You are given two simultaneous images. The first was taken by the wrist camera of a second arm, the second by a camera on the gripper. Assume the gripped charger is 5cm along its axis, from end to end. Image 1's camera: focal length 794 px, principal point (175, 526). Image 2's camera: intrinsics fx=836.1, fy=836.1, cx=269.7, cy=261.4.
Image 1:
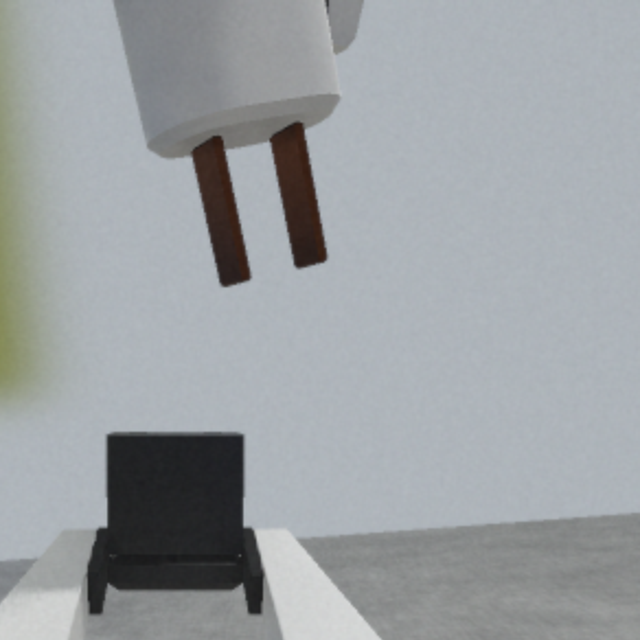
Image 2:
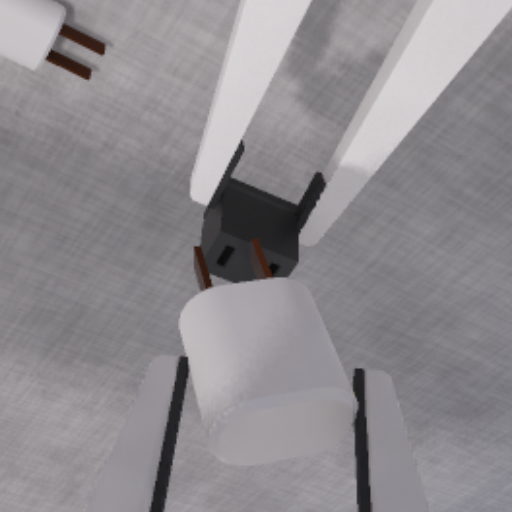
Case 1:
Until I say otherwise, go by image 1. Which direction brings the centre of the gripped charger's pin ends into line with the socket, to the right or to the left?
Left
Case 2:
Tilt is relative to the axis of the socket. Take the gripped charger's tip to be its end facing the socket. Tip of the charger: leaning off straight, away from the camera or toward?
Away
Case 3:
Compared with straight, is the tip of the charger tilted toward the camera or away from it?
The tip is tilted 7.7° away from the camera.
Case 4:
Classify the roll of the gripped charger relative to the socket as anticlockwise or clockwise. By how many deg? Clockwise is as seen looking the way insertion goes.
24.4 degrees anticlockwise
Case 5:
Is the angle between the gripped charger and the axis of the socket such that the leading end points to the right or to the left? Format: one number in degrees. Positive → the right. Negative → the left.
13.3
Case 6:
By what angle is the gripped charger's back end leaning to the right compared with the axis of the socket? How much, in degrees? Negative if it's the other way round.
-13.3
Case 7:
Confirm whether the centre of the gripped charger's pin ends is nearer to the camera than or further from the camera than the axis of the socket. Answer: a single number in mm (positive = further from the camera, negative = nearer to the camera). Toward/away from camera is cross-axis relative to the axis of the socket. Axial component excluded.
-19
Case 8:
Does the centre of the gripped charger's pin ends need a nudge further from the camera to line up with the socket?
Yes
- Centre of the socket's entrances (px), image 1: (175, 433)
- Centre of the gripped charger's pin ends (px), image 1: (274, 274)
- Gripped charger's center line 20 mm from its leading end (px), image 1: (244, 123)
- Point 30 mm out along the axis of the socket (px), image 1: (175, 249)
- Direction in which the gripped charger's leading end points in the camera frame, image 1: [0.24, 0.94, 0.26]
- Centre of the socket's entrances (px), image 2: (247, 265)
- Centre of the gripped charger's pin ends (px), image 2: (225, 252)
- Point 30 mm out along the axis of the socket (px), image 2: (243, 351)
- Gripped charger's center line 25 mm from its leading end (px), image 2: (252, 332)
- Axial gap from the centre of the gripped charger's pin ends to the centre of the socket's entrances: 23 mm
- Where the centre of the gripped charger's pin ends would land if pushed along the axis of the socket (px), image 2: (230, 191)
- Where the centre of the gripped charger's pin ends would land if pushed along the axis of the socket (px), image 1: (271, 437)
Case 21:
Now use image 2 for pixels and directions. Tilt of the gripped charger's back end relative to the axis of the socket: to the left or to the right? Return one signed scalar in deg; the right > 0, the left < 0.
15.3
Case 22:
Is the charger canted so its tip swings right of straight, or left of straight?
Left
